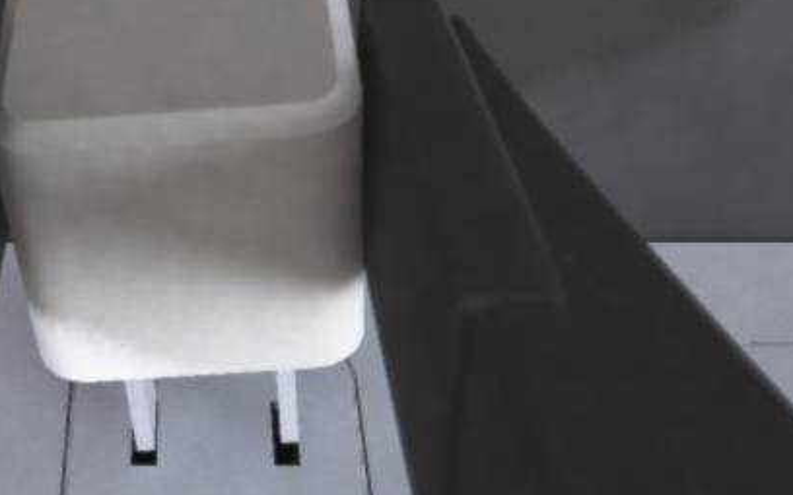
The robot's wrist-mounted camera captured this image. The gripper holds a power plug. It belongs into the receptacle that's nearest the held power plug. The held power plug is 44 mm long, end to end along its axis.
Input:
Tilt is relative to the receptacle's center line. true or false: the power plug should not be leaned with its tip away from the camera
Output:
true

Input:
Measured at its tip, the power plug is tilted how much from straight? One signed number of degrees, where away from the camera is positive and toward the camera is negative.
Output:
+2.0°

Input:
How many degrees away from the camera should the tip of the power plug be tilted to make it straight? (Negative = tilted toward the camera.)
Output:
-2.0°

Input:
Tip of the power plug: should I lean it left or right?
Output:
Left.

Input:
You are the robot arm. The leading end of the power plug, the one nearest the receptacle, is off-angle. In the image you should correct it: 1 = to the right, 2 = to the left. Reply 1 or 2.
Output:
2
